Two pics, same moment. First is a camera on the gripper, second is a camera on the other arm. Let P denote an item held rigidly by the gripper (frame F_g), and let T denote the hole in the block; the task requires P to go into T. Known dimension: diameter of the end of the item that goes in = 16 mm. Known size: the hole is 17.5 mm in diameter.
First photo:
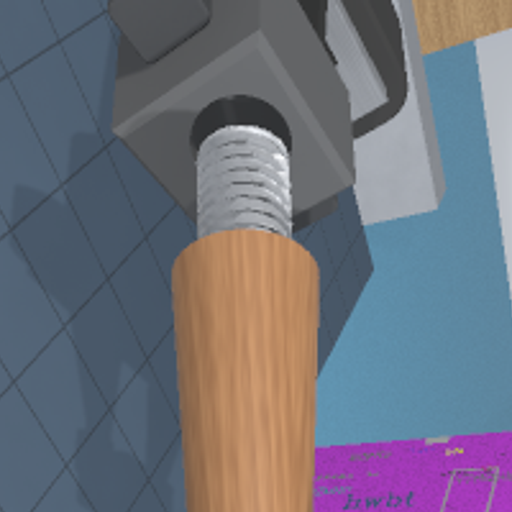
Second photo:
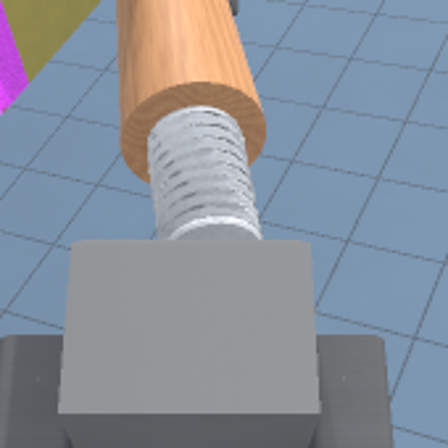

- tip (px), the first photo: (243, 160)
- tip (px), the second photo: (213, 254)
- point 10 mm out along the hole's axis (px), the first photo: (241, 186)
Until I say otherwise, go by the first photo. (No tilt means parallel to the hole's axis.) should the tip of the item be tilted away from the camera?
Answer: yes
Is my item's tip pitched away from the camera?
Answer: No.
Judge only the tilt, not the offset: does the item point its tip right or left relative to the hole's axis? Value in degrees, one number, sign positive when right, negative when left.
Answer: -1
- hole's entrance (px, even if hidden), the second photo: (211, 282)
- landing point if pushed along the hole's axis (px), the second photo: (213, 280)
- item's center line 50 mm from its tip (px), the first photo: (248, 433)
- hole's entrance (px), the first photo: (240, 144)
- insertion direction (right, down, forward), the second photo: [0.00, 0.92, -0.39]
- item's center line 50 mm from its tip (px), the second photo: (174, 28)
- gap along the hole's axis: 4 mm
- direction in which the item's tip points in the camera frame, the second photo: [0.13, 0.88, -0.46]
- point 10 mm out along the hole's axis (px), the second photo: (211, 226)
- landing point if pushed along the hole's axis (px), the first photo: (243, 141)
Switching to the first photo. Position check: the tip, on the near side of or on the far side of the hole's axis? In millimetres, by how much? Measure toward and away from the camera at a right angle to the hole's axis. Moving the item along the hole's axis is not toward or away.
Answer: near side, 1 mm
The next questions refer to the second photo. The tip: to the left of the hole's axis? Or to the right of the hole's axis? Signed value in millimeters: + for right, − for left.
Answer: 0
